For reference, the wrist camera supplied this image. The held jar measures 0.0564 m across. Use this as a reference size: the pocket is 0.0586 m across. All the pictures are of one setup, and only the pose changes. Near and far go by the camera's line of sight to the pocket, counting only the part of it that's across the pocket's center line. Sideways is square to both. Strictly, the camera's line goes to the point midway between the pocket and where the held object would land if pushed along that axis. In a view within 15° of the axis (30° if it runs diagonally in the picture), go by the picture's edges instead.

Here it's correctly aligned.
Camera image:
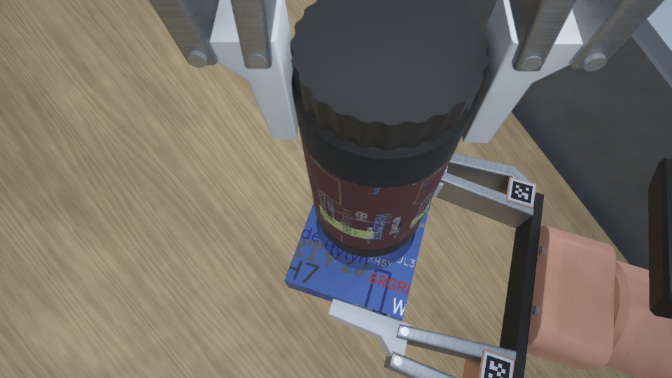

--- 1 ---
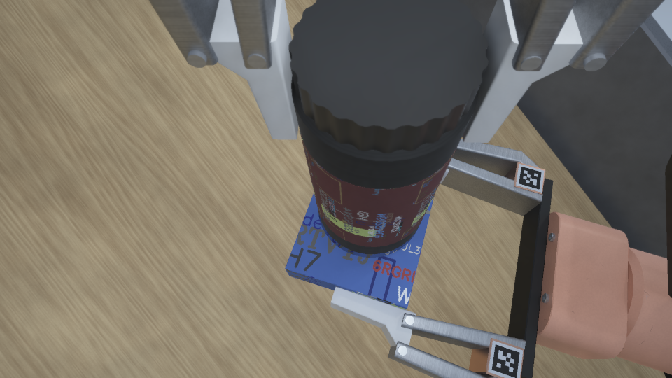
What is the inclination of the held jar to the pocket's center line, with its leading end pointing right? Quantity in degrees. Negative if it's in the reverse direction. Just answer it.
0.5

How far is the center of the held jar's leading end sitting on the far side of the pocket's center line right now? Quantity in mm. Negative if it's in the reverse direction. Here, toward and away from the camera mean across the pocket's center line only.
-2.7
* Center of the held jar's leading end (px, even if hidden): (370, 204)

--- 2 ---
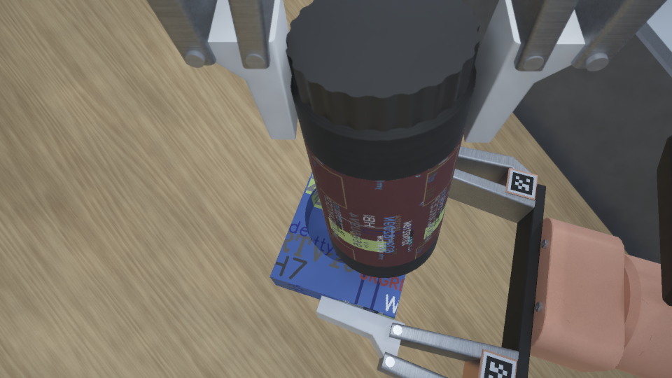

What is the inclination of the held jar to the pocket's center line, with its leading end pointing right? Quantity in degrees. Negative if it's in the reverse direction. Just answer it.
4.3

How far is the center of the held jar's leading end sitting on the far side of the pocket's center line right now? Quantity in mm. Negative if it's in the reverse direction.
-10.3
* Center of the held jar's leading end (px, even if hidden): (382, 227)

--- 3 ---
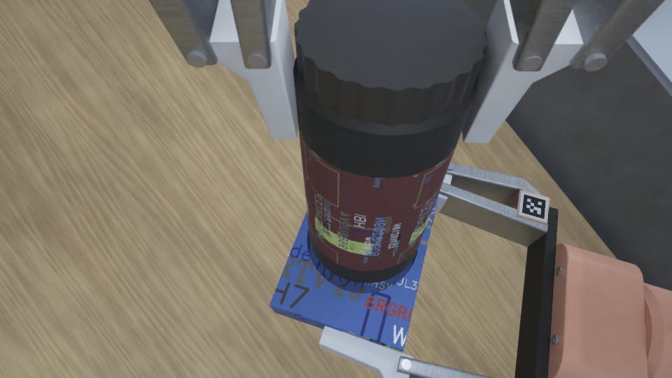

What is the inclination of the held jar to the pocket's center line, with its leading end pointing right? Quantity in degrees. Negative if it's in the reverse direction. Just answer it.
-0.7

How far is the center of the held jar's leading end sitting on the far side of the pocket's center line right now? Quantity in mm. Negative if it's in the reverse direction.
0.7
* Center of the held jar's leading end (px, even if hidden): (363, 233)

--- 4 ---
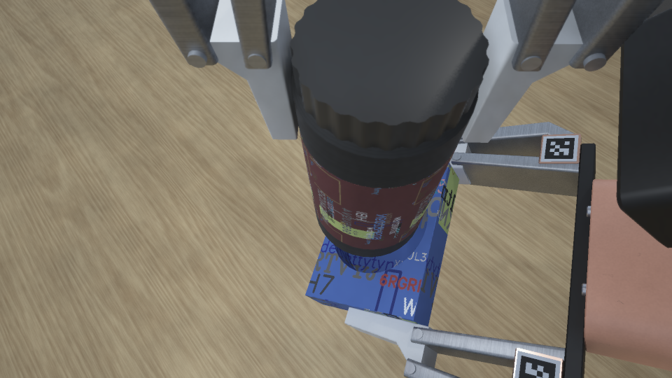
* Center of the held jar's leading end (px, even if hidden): (367, 206)

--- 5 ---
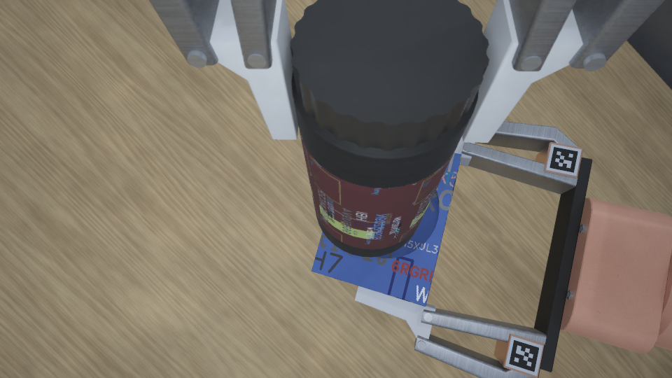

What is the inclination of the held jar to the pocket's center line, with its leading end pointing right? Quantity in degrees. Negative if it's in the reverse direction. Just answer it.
-12.6

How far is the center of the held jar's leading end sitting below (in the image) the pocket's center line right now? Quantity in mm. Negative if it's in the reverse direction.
2.4
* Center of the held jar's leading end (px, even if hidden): (367, 206)

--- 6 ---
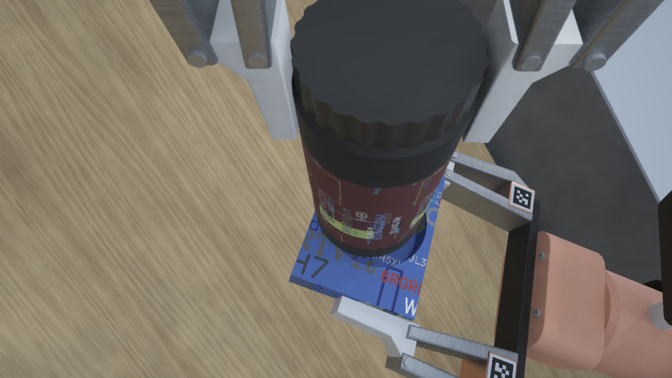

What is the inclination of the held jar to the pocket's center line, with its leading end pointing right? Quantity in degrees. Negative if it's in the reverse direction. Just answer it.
11.3

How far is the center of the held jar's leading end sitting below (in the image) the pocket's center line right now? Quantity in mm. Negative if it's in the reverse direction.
-1.3
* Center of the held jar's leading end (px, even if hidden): (367, 206)

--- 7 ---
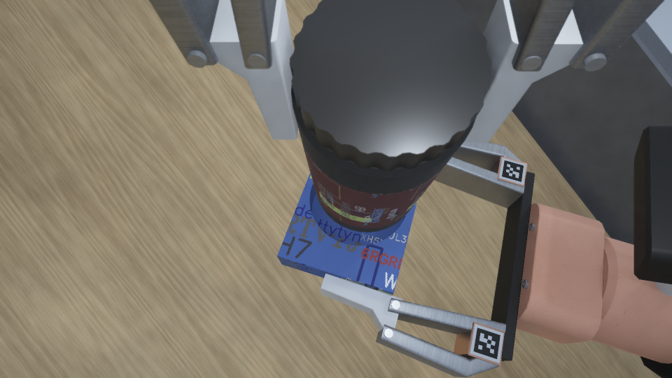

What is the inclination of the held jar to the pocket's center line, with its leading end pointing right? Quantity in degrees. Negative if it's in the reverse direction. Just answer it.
-1.4

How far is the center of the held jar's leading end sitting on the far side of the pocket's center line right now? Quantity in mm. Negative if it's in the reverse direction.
1.5
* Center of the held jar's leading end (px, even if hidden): (365, 182)
